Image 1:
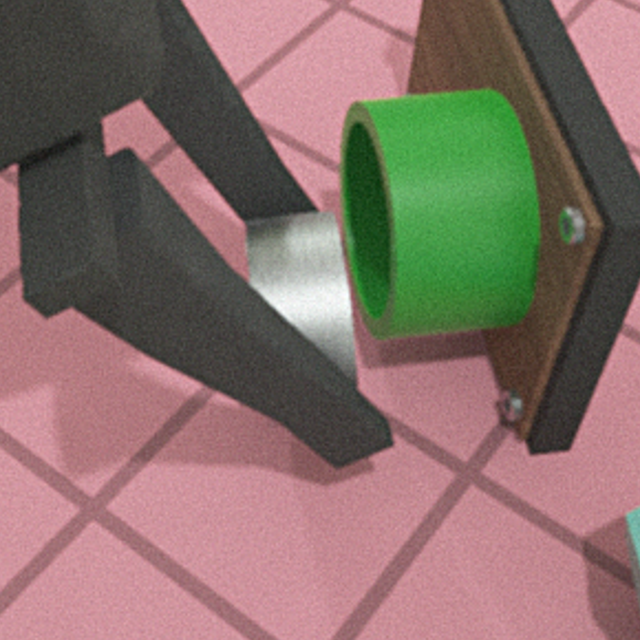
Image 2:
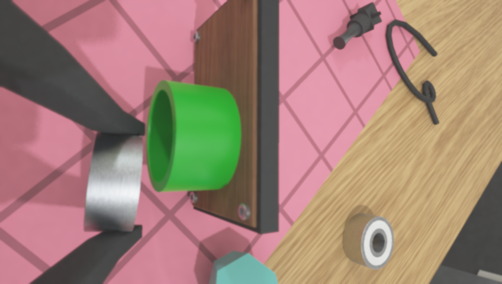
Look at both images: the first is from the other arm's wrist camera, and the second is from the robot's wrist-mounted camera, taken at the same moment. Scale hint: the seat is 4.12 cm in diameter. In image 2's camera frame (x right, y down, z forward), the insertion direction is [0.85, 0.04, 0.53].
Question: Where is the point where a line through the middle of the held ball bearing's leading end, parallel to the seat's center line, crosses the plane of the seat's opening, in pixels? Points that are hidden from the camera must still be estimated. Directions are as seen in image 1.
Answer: [386, 308]
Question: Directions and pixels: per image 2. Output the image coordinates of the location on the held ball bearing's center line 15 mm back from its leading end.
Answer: [97, 180]
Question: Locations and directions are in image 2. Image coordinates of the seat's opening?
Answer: [158, 136]
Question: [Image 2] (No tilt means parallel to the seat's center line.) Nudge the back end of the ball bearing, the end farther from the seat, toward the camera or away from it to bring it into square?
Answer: Toward the camera
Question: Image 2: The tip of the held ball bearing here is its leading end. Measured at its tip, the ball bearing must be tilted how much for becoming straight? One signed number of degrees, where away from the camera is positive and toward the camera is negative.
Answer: +7°
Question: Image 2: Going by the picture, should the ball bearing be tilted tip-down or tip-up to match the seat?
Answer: tip-up
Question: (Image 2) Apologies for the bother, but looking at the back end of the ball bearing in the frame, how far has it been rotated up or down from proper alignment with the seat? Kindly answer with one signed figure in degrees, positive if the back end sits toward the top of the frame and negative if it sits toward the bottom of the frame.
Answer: +4°
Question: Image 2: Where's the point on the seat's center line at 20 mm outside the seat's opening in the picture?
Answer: [109, 133]
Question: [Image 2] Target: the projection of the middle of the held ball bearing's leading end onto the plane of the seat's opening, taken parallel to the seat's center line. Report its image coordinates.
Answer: [155, 182]
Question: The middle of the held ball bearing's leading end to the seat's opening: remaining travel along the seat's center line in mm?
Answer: 8.2 mm
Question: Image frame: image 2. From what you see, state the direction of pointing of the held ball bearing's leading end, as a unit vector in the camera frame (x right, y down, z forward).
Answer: [0.90, 0.11, 0.41]
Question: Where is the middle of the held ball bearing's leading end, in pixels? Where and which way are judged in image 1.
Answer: [345, 313]
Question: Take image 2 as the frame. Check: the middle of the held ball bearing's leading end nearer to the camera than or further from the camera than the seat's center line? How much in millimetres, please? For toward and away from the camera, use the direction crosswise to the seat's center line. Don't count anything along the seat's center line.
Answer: further, 3.4 mm
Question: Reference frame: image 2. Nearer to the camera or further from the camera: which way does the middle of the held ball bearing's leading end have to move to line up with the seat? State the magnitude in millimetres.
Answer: nearer, 3.4 mm
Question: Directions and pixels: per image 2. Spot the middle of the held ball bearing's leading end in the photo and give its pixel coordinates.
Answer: [136, 182]
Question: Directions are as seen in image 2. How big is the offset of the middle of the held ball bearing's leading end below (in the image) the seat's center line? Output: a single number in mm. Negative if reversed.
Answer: 20.6
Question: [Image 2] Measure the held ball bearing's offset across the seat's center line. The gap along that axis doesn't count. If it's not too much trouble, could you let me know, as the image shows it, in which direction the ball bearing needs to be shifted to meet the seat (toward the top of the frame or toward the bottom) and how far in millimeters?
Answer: Toward the top of the frame, 20.6 mm
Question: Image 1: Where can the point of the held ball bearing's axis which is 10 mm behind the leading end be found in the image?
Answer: [295, 319]
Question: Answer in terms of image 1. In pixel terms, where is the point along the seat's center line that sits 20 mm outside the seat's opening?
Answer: [270, 229]
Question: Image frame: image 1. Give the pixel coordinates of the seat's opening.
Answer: [365, 220]
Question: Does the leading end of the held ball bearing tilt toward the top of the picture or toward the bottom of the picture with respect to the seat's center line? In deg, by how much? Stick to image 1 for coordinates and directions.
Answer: up, 1°
